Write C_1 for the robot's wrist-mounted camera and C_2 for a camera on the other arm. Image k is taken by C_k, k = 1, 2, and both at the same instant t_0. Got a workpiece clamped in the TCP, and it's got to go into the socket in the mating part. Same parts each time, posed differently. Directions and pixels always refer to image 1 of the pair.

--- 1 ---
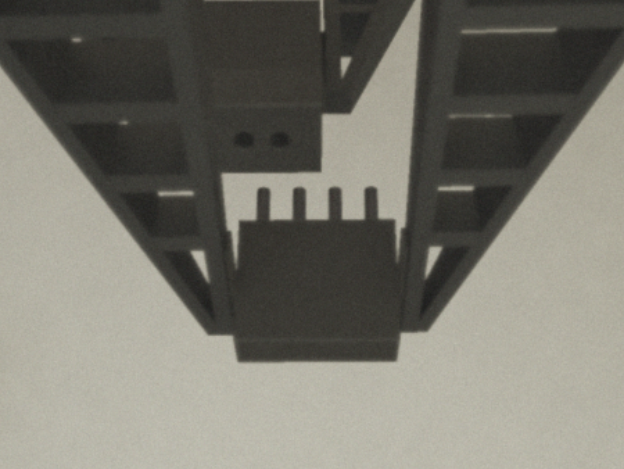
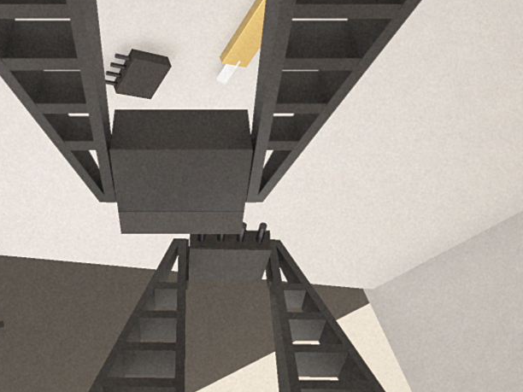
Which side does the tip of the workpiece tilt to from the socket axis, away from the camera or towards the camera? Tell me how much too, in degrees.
9° towards
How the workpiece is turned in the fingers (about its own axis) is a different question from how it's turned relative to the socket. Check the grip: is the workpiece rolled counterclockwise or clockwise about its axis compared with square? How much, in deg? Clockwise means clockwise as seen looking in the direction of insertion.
0°
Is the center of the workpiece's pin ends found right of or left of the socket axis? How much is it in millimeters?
13.2 mm right
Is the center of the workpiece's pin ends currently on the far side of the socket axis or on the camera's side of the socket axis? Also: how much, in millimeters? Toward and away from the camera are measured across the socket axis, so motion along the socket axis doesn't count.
2.2 mm to the far side
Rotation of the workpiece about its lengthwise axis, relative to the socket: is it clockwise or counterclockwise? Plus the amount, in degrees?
1° counterclockwise
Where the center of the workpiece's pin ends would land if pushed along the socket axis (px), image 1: (316,157)
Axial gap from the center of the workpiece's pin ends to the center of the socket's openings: 7.2 mm

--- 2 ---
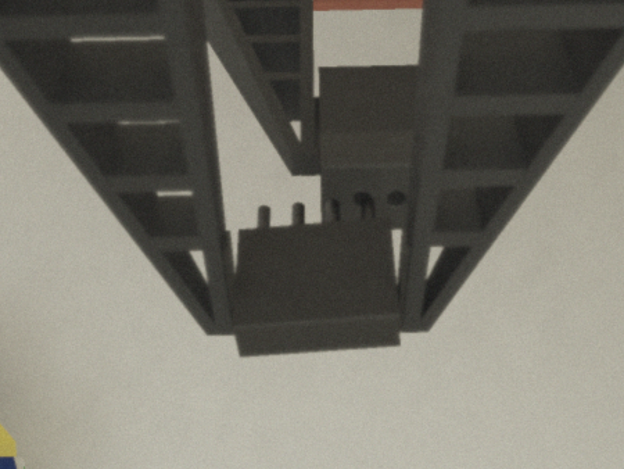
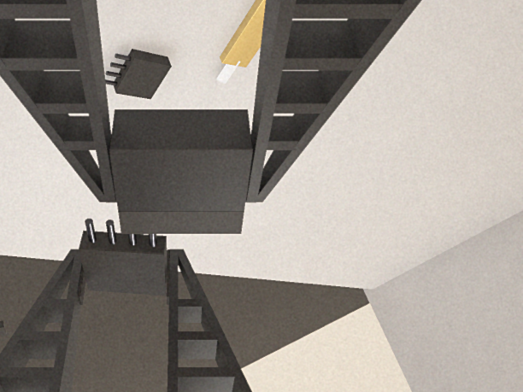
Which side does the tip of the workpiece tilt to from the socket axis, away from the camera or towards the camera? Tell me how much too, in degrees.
0°
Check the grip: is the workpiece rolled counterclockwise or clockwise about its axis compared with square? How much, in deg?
5° counterclockwise
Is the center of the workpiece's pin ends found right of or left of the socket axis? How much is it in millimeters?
14.5 mm left
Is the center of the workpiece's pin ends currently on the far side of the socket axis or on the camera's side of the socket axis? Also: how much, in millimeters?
2.0 mm to the camera's side
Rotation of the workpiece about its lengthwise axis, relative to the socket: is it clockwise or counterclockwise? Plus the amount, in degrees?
5° counterclockwise
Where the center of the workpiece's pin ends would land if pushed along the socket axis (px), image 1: (315,196)
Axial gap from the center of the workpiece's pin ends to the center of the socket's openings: 2.1 mm
